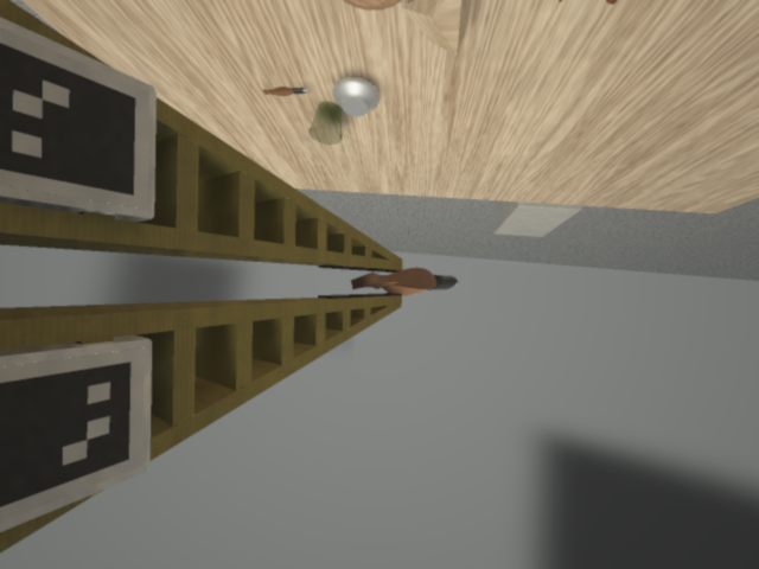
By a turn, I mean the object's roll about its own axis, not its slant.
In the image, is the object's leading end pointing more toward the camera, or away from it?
away
